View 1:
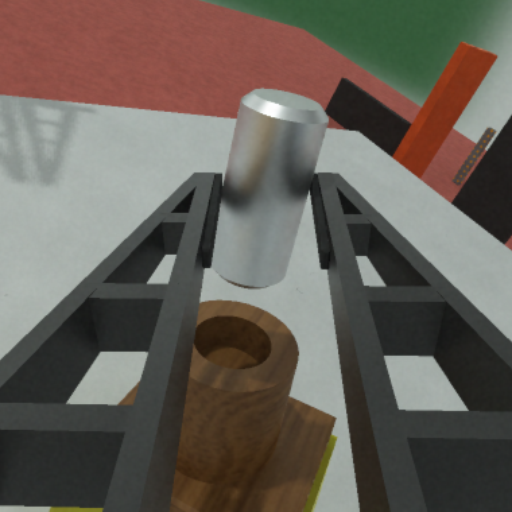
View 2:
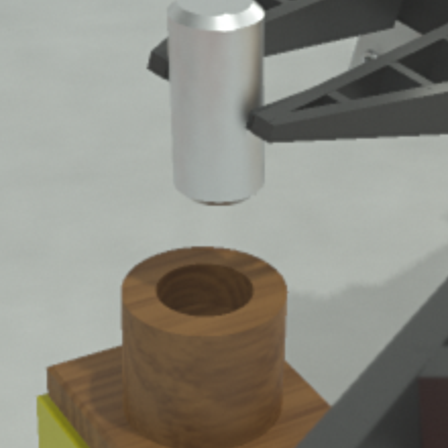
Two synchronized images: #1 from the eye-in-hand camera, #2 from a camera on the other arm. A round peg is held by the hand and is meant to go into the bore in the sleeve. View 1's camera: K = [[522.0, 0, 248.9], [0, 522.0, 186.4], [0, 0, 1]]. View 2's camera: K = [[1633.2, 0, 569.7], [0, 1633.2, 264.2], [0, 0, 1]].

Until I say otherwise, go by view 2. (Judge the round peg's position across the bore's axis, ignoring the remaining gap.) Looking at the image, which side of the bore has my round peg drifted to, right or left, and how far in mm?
Right, 3 mm
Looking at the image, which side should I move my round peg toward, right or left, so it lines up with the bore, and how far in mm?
Left, 3 mm
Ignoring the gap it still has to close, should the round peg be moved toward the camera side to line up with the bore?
Yes
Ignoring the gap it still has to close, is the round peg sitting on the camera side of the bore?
No
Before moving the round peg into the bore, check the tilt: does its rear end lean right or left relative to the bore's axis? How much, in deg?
2 degrees left
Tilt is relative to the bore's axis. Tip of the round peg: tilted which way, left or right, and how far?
2° to the right
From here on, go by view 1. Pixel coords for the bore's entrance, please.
(232, 340)
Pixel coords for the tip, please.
(245, 270)
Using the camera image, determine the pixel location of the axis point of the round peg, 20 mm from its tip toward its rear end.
(264, 191)
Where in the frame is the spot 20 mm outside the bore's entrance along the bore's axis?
(245, 272)
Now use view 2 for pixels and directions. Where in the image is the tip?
(219, 189)
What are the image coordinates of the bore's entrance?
(205, 289)
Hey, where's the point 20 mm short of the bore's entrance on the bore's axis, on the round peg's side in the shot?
(206, 206)
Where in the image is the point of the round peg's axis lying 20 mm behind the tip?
(217, 99)
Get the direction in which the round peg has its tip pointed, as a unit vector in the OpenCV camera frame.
[-0.09, 0.85, 0.51]
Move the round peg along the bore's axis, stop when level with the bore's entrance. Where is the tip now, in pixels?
(217, 283)
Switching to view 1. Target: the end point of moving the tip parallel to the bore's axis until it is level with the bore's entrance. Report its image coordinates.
(230, 350)
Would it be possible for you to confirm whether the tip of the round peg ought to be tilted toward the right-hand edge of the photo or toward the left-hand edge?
It ought to be tilted toward the right-hand edge.
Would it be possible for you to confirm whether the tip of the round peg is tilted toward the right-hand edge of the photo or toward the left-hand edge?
It is tilted toward the left-hand edge.
